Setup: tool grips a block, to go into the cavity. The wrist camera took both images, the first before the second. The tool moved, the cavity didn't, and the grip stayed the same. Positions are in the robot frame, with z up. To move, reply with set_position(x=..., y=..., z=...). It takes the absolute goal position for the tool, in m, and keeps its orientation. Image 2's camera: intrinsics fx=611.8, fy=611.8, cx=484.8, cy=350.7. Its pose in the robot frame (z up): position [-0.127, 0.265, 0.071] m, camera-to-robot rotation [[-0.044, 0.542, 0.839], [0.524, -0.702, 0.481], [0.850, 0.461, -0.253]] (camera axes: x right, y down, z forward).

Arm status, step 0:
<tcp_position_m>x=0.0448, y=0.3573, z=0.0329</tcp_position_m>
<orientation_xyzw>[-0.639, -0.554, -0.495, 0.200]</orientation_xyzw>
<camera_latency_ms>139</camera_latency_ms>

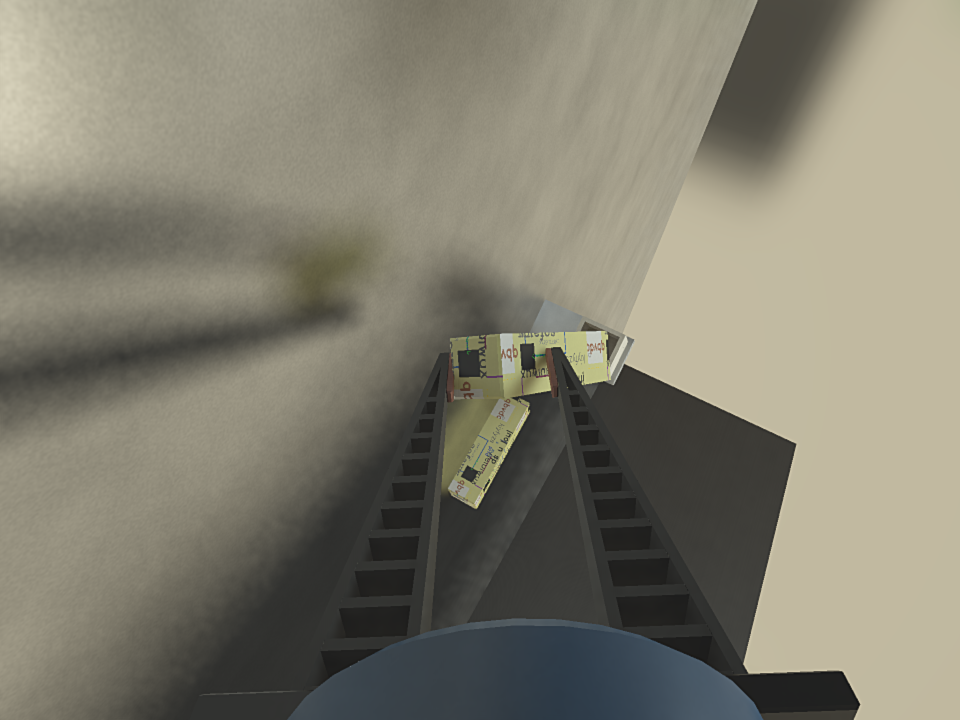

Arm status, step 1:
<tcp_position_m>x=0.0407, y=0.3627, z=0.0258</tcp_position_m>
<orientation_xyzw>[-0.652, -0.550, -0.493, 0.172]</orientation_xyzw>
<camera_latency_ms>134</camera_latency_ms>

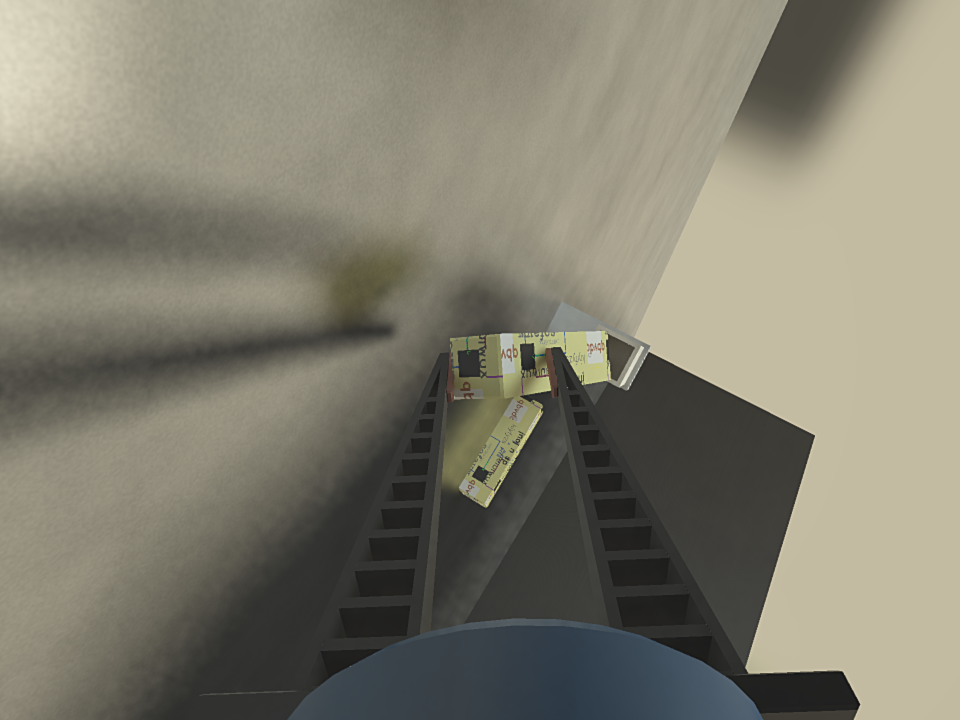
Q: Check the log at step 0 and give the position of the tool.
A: x=0.0448, y=0.3573, z=0.0329
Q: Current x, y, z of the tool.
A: x=0.0407, y=0.3627, z=0.0258
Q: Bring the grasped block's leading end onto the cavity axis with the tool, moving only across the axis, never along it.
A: set_position(x=0.0397, y=0.3640, z=0.0259)
